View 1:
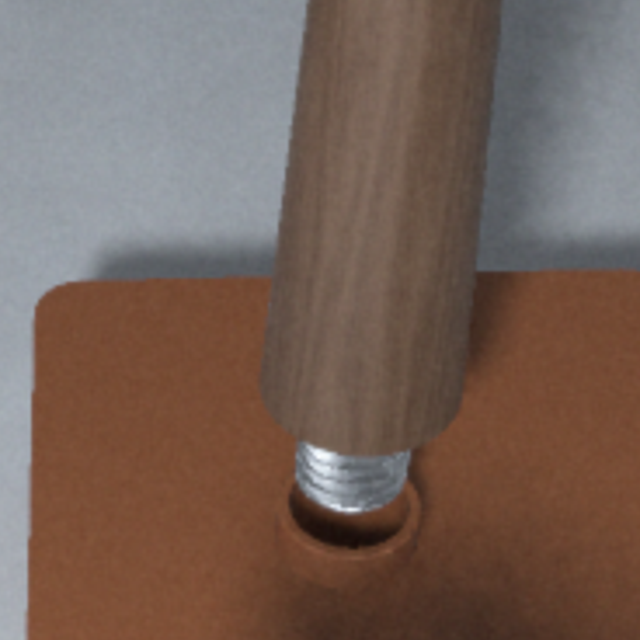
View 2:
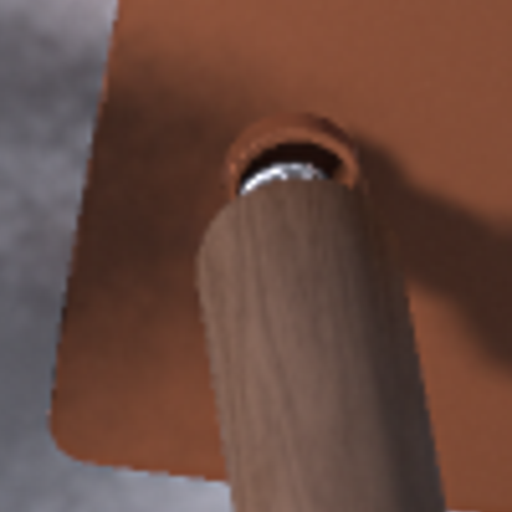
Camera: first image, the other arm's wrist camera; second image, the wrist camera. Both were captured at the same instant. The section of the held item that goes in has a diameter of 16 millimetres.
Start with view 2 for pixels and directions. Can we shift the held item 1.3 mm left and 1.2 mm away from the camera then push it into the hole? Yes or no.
No. That move goes the wrong way. Shift the held item 1.3 mm right and 1.2 mm away from the camera. Then push it straight in.
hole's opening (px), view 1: (349, 503)
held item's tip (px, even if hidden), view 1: (350, 474)
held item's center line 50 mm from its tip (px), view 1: (383, 182)
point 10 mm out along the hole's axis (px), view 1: (354, 454)
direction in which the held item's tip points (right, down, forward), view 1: [0.02, 0.61, 0.79]
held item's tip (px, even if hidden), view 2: (289, 212)
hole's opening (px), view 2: (295, 194)
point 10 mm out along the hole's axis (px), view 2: (301, 225)
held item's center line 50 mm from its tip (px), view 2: (322, 405)
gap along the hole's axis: 7.7 mm
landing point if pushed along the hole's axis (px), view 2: (285, 189)
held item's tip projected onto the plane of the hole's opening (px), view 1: (345, 512)

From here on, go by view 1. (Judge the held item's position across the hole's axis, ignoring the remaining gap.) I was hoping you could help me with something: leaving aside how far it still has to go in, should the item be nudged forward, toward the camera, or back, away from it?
back

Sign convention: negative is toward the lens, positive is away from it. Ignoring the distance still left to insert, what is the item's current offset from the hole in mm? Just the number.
-1.8
